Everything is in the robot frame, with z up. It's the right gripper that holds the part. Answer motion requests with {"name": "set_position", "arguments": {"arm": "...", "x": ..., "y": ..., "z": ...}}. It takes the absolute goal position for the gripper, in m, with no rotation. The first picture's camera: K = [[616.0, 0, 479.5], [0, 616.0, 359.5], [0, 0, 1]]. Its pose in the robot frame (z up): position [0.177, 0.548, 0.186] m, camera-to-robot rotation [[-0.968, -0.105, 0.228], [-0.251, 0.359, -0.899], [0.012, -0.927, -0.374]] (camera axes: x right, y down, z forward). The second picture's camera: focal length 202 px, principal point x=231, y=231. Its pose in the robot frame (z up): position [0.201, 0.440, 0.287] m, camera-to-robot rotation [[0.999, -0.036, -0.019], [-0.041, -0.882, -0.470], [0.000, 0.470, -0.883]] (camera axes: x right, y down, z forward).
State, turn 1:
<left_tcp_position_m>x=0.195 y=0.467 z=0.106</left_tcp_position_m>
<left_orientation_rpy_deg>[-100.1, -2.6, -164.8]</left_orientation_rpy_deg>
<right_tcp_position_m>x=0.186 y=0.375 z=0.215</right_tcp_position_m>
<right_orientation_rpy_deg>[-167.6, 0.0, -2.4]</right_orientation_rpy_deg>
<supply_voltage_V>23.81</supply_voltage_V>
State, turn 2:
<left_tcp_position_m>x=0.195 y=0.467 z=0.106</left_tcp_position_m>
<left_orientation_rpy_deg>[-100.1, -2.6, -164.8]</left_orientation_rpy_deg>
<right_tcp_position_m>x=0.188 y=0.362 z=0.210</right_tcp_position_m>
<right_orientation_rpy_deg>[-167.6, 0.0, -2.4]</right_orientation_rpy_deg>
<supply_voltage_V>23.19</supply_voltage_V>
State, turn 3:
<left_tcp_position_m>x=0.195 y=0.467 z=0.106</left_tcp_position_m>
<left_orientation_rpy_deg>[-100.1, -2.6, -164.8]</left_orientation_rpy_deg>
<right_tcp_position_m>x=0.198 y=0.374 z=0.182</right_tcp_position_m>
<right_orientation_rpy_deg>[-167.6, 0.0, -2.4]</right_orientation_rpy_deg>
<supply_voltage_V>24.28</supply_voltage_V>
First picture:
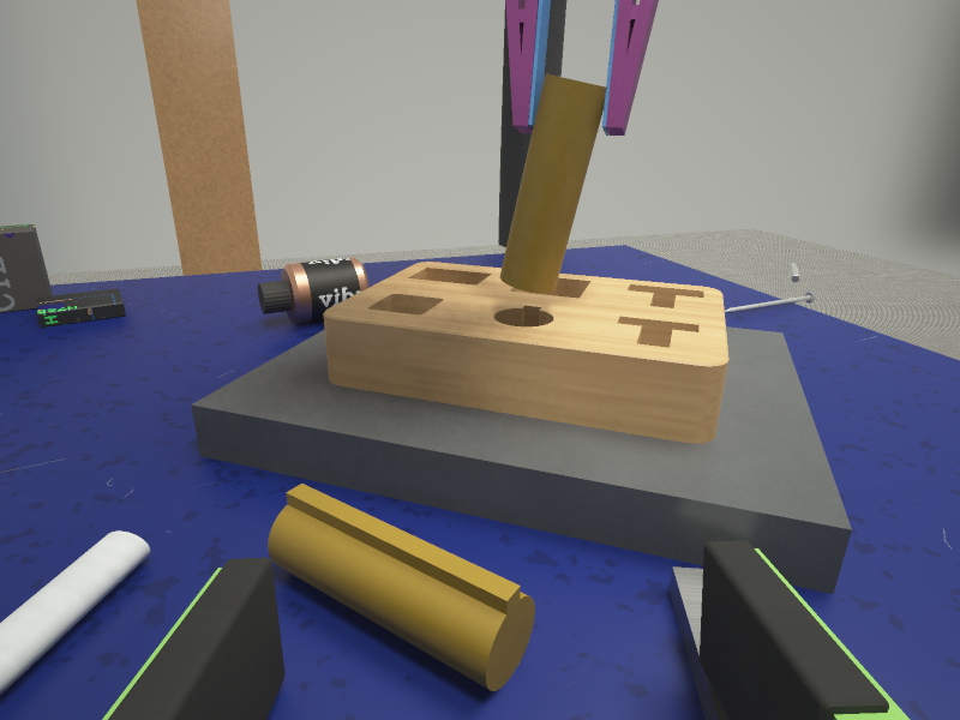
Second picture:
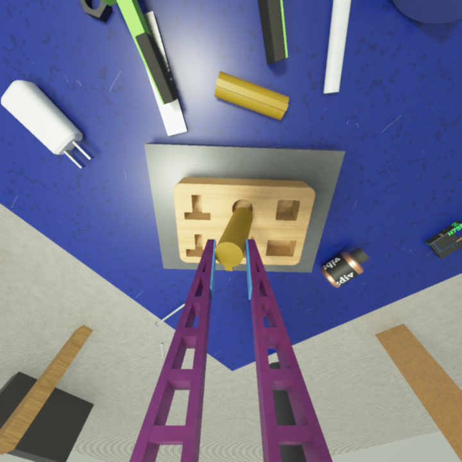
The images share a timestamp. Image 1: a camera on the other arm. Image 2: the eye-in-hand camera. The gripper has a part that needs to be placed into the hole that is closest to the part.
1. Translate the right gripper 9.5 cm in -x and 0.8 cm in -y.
{"name": "set_position", "arguments": {"arm": "right", "x": 0.103, "y": 0.366, "z": 0.182}}
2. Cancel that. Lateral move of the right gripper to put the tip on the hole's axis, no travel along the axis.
{"name": "set_position", "arguments": {"arm": "right", "x": 0.198, "y": 0.377, "z": 0.182}}
